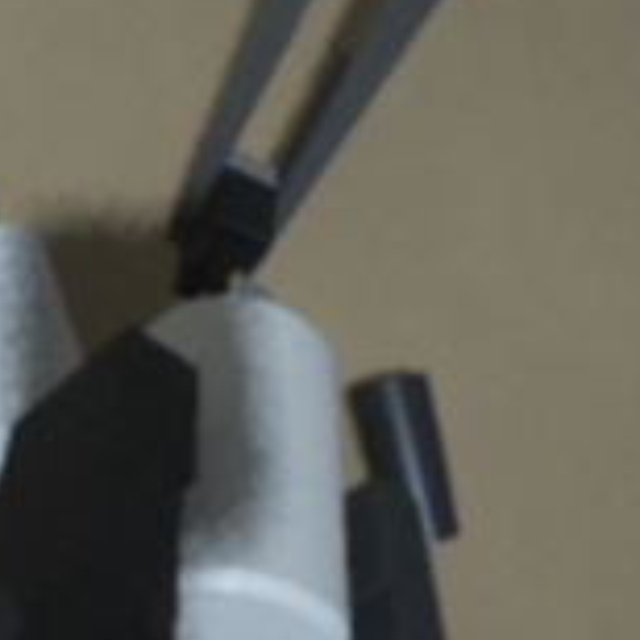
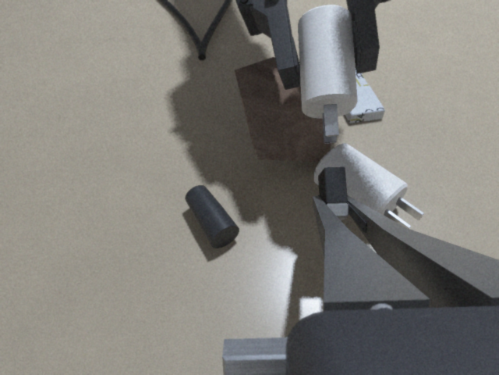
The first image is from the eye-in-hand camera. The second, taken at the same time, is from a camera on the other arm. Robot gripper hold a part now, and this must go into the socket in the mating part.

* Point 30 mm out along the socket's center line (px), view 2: (326, 114)

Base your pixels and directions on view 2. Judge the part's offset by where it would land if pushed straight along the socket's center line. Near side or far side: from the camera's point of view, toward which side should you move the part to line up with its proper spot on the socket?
Far side

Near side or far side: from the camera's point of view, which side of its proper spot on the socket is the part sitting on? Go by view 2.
Near side
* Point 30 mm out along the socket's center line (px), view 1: (208, 397)
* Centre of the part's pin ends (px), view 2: (331, 139)
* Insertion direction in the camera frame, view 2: [0.03, 0.98, -0.18]

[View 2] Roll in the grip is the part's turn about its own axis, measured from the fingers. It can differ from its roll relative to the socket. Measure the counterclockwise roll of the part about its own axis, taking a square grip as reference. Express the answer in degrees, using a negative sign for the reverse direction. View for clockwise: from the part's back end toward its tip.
6.2
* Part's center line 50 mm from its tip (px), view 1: (209, 575)
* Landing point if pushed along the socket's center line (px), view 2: (333, 169)
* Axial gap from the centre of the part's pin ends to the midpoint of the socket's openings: 15.1 mm
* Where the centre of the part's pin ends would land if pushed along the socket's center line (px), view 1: (231, 251)
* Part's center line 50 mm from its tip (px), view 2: (325, 45)

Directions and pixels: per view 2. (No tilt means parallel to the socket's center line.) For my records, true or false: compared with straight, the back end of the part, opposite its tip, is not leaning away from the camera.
True

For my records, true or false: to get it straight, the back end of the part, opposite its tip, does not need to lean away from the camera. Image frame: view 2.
False
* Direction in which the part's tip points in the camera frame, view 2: [0.03, 0.99, -0.14]
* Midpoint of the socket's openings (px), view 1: (221, 269)
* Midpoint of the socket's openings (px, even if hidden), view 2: (330, 171)
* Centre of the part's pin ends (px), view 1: (226, 310)

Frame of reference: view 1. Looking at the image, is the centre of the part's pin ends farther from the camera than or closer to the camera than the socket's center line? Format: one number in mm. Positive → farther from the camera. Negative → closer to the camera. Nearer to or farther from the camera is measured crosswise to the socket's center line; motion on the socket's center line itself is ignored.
-3.9

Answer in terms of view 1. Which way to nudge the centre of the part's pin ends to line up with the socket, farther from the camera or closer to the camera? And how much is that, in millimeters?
Farther, 3.9 mm
